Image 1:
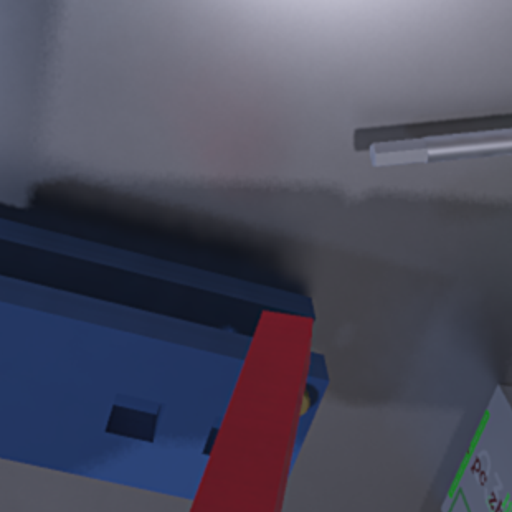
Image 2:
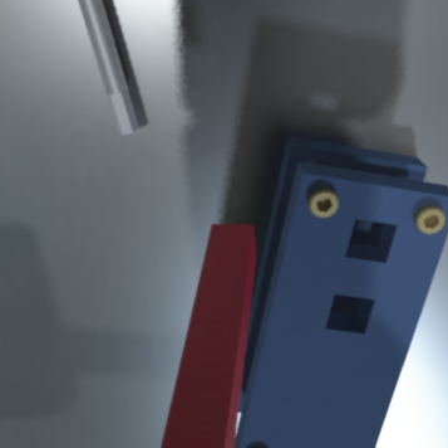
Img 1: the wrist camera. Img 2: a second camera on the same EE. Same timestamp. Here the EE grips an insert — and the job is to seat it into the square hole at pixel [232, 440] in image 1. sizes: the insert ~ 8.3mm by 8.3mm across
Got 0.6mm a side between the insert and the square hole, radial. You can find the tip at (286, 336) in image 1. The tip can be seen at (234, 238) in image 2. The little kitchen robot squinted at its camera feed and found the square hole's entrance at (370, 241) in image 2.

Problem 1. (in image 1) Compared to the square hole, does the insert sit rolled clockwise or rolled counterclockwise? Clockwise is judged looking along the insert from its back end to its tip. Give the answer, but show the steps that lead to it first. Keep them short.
Across its tip, its midline runs from (265, 333) to (308, 340)
Matched to the square hole, that would run from (266, 328) to (307, 345)
So it's rolled about 14° counterclockwise
Answer: counterclockwise

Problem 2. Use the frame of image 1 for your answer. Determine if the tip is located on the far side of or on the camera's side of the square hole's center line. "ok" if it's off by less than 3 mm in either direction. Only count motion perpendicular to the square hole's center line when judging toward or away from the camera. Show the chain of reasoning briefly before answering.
Image 1: tip at (286, 336), square hole at (232, 440)
Image 2: tip at (234, 238), square hole at (370, 241)
Let g be the gap along the axis, d the offset away from image 1's camera, and s the offset to the right in image 1
s ≈ 10.9 mm
In image 1 it looks -15.2 mm out along the axis: 0.71 g + 0.71 d - 0.04 s = -15.2
In image 2 it looks -23.6 mm across the axis (right is positive): 0.95 d + 0.32 s = -23.6
Solving: g = 7.7 mm, d = -28.5 mm
Answer: camera's side

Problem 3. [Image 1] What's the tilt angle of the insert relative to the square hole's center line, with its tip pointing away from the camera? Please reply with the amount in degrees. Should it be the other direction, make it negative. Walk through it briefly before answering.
Tip at (286, 336)
30 mm back along its center line: (255, 452)
If it were straight, that would be at (309, 491)
The difference has a component of 34.2 px towards the camera
At about 6.23 px/mm, that's 34.2 / 6.23 = 5.5 mm
Its back end leans asin(5.5 / 30) = 11° that way, so its tip points away from the camera
Answer: +11

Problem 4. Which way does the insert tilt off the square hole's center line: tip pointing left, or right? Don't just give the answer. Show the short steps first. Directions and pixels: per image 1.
Tip at (286, 336)
30 mm back along its center line: (255, 452)
If it were straight, that would be at (309, 491)
The difference has a component of 51.2 px left
At about 8.03 px/mm, that's 51.2 / 8.03 = 6.4 mm
Its back end leans asin(6.4 / 30) = 12° that way, so its tip points right
Answer: right
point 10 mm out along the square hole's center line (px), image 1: (233, 485)
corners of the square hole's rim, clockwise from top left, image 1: (215, 415), (263, 426), (248, 464), (201, 453)
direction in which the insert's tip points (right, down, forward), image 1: [0.21, -0.15, 0.97]
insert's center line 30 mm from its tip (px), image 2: (212, 370)
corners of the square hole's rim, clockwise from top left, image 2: (355, 218), (397, 225), (386, 263), (344, 257)
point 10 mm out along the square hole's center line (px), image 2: (384, 265)
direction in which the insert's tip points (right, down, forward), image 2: [0.12, -0.54, 0.84]
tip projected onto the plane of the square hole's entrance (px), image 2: (233, 221)
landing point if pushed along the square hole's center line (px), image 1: (282, 308)
